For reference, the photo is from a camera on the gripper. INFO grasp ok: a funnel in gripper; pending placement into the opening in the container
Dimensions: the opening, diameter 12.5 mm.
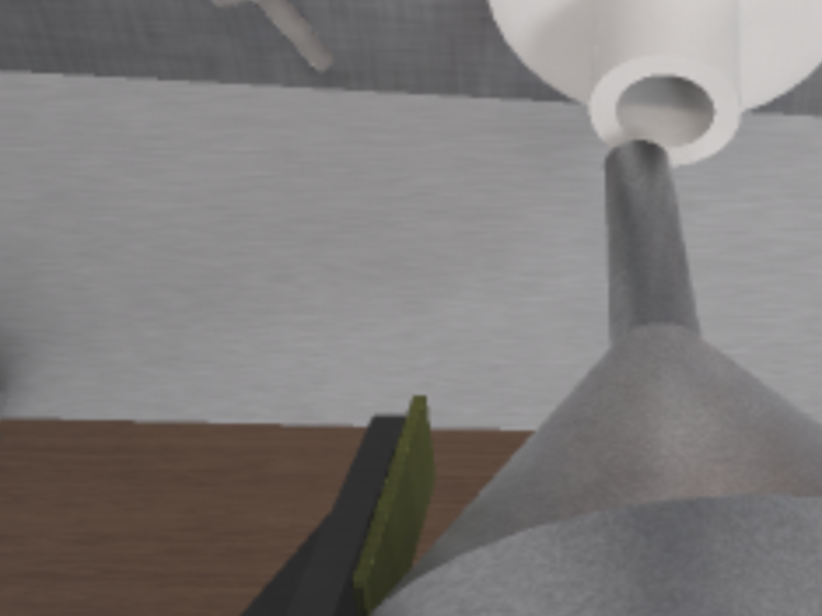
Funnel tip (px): (637, 164)
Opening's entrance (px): (665, 112)
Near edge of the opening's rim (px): (667, 75)
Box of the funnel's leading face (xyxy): [604, 140, 670, 187]
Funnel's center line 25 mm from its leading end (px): (653, 316)
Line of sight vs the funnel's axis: 44 degrees
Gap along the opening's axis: 3 mm
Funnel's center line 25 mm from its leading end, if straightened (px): (628, 318)
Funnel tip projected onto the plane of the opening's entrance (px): (638, 147)
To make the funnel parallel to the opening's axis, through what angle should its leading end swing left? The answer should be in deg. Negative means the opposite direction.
-7
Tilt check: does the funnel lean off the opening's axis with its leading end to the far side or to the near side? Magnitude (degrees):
1 degree to the far side
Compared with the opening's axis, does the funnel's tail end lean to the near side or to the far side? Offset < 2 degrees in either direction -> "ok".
ok
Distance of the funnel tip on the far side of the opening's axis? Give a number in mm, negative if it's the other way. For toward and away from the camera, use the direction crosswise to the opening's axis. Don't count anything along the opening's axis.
6
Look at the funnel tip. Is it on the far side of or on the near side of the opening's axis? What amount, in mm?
6 mm to the far side
